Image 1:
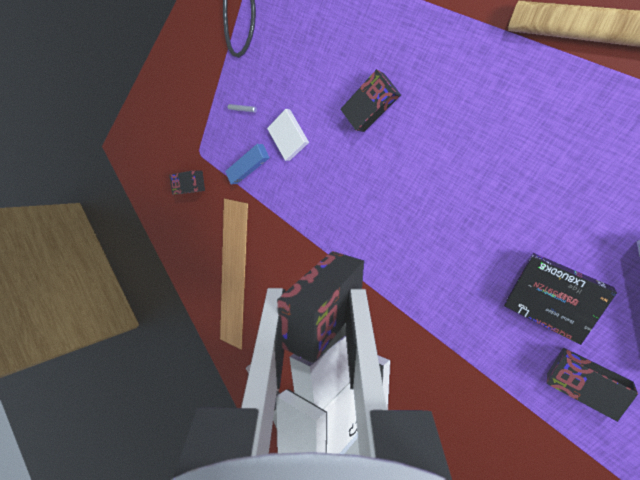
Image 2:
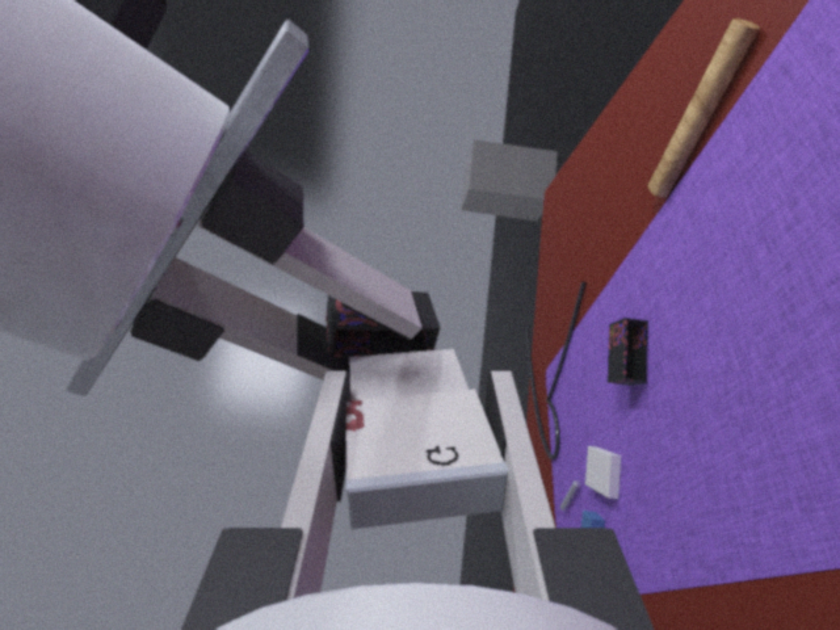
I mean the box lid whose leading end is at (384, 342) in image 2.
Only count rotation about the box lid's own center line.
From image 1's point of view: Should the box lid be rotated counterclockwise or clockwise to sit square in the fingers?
counterclockwise
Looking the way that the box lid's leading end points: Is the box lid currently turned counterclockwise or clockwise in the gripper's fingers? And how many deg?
clockwise, 30°
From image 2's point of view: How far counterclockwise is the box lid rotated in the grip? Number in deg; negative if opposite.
+30
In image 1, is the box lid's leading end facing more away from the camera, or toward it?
away
